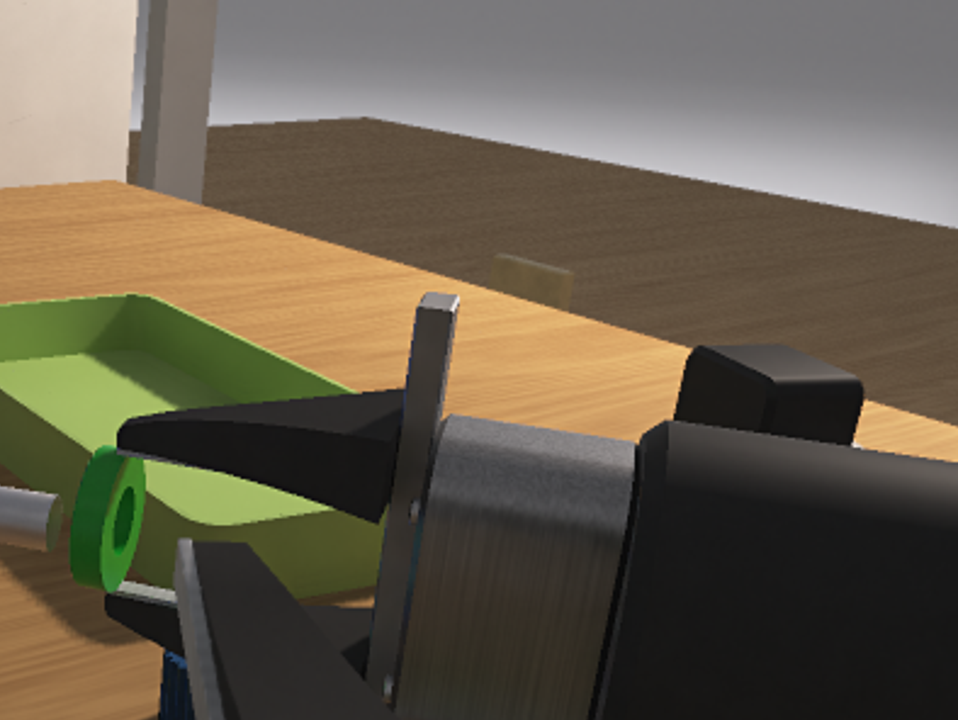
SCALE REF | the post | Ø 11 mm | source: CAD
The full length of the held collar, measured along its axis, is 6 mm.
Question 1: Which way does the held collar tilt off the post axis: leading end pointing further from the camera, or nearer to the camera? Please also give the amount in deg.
further, 2°
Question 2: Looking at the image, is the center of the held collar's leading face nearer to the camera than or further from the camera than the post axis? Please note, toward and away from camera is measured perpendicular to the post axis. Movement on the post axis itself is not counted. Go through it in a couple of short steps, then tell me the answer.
Leading end at (92, 515), post at (54, 523)
Gap along the axis ≈ 5.9 mm
Pushed straight on, it lands at (63, 510)
Its miss has a component of 7.2 px further from the camera
Scale that way ≈ 1.31 px/mm
Offset = 7.2 / 1.31 = 5.5 mm
Final answer: further
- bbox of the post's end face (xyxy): [45, 495, 62, 551]
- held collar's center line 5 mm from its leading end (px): (117, 519)
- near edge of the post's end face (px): (46, 522)
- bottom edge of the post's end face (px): (49, 551)
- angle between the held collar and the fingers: 0°
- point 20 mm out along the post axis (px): (155, 540)
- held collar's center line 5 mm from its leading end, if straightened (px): (117, 519)
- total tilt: 3°
